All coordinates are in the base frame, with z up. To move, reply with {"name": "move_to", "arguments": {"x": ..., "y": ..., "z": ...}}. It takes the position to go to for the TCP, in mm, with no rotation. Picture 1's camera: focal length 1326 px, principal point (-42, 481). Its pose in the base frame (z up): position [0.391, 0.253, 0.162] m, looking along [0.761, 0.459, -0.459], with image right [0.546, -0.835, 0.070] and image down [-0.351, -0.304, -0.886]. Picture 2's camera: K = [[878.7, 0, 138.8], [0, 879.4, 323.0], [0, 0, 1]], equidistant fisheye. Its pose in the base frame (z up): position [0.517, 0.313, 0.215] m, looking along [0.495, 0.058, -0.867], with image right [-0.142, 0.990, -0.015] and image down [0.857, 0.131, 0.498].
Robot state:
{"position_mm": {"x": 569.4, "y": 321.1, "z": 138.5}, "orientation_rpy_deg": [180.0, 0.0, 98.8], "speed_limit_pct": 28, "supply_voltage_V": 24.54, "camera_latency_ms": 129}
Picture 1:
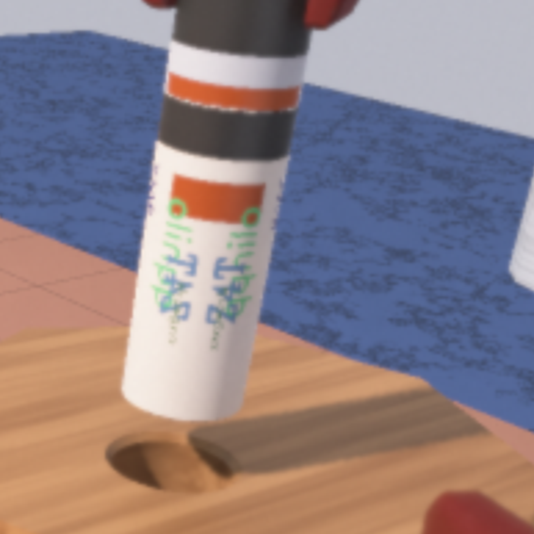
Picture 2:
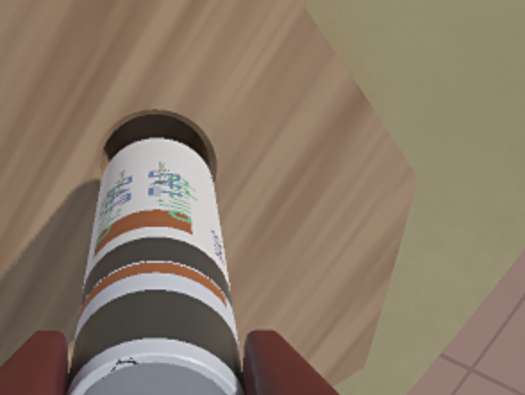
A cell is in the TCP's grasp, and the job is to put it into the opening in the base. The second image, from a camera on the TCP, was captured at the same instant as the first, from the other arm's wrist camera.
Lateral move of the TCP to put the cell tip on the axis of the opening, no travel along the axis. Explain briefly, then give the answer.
Now at {"x": 569.4, "y": 321.1, "z": 138.5}
Move by {"x": 0.0, "y": -0.3, "z": 0.0}
x: 569.4 + 0.0 = 569.4
y: 321.1 - 0.3 = 320.8
z: 138.5 + 0.0 = 138.5
Answer: {"name": "move_to", "arguments": {"x": 569.4, "y": 320.8, "z": 138.5}}
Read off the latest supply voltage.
24.54 V
